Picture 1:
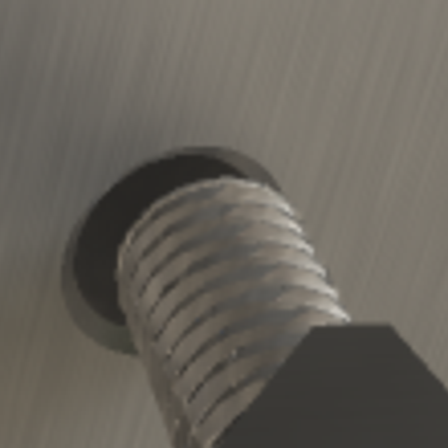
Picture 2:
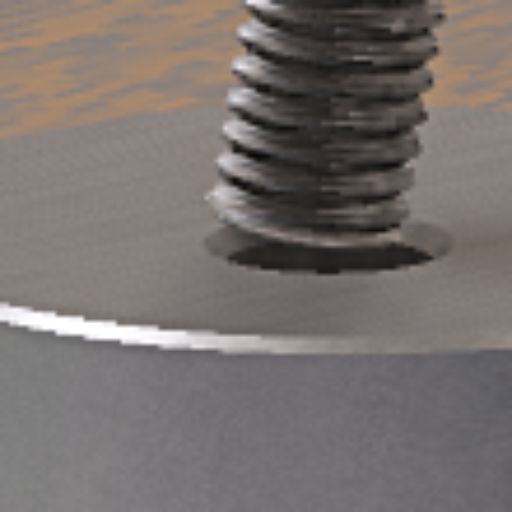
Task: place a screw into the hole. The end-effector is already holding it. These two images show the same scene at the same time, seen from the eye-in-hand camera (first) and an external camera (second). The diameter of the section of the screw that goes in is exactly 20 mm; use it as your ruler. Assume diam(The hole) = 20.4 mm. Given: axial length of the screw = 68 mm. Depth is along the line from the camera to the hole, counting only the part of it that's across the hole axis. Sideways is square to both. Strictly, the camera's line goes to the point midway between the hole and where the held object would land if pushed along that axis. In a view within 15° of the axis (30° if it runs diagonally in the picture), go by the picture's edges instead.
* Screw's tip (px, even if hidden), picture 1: [209, 253]
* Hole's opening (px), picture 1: [178, 254]
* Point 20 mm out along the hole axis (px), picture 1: [262, 366]
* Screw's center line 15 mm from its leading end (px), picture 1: [251, 351]
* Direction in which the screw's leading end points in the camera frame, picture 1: [-0.33, -0.57, 0.75]
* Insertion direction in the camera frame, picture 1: [-0.47, -0.48, 0.74]
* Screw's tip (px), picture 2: [305, 223]
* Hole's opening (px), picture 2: [329, 242]
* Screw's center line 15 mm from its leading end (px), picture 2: [332, 71]
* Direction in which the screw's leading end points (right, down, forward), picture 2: [-0.14, 0.90, 0.41]
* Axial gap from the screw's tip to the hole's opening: 1.6 mm
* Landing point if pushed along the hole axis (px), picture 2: [305, 239]
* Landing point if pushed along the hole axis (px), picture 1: [202, 245]
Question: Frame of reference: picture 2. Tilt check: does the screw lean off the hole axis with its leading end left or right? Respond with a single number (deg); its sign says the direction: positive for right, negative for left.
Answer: -9
